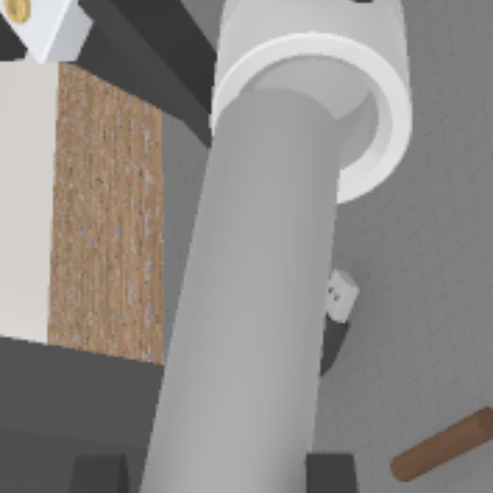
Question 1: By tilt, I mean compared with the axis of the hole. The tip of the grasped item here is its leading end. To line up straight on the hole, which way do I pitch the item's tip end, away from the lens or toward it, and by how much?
Away from the lens, 4°
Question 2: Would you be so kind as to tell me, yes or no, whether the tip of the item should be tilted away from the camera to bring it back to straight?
Yes
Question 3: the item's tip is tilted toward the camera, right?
yes
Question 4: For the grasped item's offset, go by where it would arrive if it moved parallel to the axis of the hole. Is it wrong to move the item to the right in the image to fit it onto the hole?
No
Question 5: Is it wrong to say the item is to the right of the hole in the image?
Yes
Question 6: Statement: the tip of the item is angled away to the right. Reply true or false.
true
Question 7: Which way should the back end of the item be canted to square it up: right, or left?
It should be canted right.
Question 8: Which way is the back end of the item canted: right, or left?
It's canted left.
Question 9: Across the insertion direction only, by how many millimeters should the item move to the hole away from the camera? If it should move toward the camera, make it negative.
+1.1 mm
